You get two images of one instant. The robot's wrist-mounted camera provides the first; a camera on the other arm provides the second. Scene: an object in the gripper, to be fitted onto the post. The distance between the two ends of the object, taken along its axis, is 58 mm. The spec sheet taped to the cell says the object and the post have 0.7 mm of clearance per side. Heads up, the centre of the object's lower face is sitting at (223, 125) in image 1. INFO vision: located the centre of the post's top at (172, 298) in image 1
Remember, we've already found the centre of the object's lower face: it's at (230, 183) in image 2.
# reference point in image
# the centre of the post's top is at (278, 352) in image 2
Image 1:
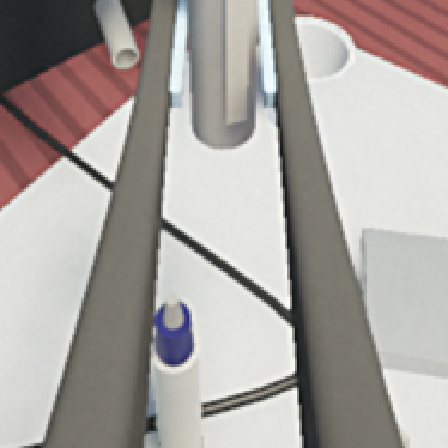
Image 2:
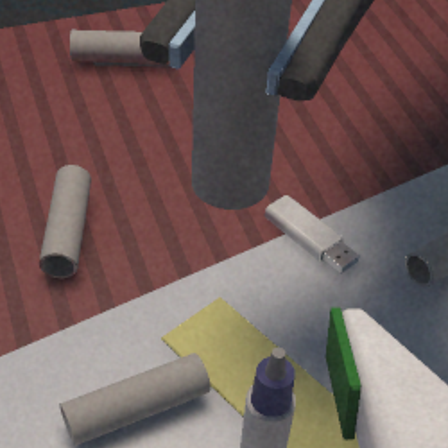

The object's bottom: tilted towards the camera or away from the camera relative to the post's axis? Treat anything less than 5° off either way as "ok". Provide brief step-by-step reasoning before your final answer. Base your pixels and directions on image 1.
Bottom at (223, 125)
30 mm back along its center line: (222, 36)
If it were straight, that would be at (223, 37)
The difference has a component of 0.2 px away from the camera
At about 2.68 px/mm, that's 0.2 / 2.68 = 0.1 mm
Its rear end leans asin(0.1 / 30) = 0° that way
Answer: ok
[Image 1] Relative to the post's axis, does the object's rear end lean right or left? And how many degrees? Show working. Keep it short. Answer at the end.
Bottom at (223, 125)
30 mm back along its center line: (222, 36)
If it were straight, that would be at (223, 37)
The difference has a component of 0.6 px left
At about 4.06 px/mm, that's 0.6 / 4.06 = 0.1 mm
Its rear end leans asin(0.1 / 30) = 0° that way
Answer: 0°
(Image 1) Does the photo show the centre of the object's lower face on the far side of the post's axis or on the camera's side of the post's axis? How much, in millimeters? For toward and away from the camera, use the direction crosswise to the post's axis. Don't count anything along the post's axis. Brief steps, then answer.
Image 1: bottom at (223, 125), post at (172, 298)
Image 2: bottom at (230, 183), post at (278, 352)
Let g be the gap along the axis, d the offset away from image 1's camera, and s the offset to the right in image 1
s ≈ 16.0 mm
In image 1 it looks 38.3 mm out along the axis: 0.52 g + 0.85 d - 0.06 s = 38.3
In image 2 it looks 35.4 mm out along the axis: 0.58 g - 0.8 d + 0.12 s = 35.4
Solving: g = 65.9 mm, d = 5.9 mm
Answer: far side, 5.9 mm
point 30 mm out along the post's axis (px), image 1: (168, 235)
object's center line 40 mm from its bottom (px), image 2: (241, 23)
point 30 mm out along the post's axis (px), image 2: (289, 285)
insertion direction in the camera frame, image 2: [-0.02, 0.62, 0.78]
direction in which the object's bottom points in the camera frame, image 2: [-0.02, 0.62, 0.78]
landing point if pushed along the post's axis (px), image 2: (219, 352)
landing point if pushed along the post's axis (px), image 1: (223, 276)
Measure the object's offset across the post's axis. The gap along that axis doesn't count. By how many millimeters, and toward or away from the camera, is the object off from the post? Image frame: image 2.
2.6 mm toward the camera.
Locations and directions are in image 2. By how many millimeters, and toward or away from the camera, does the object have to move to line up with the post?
2.6 mm away from the camera.
